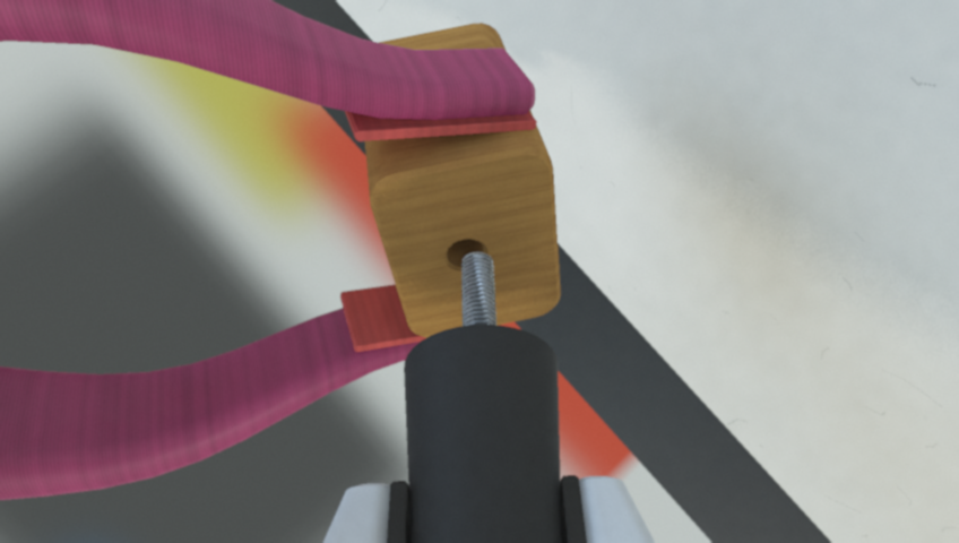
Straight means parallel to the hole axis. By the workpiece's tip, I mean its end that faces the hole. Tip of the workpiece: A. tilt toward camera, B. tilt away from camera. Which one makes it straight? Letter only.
B
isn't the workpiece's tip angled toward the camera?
yes
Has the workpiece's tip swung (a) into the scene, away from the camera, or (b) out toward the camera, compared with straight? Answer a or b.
b
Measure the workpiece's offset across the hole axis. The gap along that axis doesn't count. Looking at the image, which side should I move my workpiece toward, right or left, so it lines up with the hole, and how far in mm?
Left, 2 mm
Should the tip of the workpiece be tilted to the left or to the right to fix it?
The tip should be tilted to the left.
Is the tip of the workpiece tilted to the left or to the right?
The tip is tilted to the right.
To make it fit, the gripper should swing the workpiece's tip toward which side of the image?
Left
